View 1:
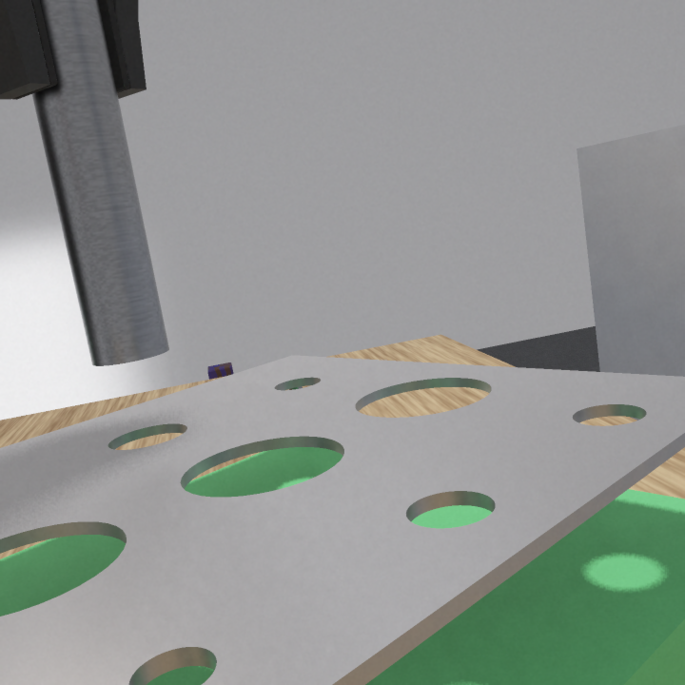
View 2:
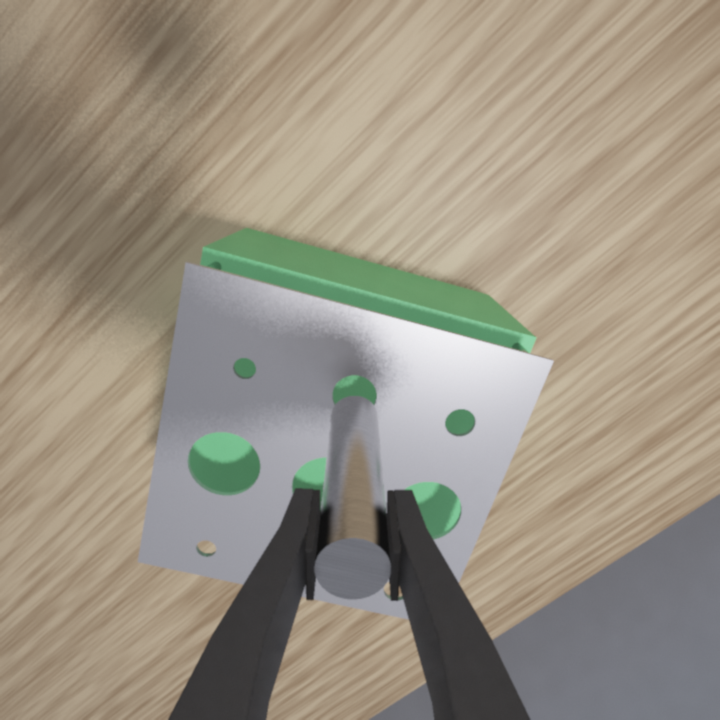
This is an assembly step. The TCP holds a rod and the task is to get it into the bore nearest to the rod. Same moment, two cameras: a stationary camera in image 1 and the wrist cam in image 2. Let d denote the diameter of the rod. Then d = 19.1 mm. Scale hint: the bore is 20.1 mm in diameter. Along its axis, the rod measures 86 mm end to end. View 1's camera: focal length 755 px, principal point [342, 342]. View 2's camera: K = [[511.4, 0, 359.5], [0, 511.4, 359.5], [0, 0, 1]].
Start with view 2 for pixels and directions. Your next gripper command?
It's lined up and straight, so guide it straight in.
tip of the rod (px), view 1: [131, 356]
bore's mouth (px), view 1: [148, 436]
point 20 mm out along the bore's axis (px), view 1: [131, 360]
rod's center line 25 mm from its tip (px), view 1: [110, 257]
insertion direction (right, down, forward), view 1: [0.16, 0.97, 0.17]
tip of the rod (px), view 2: [354, 417]
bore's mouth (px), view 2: [354, 396]
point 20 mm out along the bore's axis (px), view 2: [354, 415]
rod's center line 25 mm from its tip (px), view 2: [354, 447]
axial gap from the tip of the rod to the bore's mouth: 21.1 mm
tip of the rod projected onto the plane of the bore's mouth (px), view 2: [354, 396]
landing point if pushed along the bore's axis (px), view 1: [148, 436]
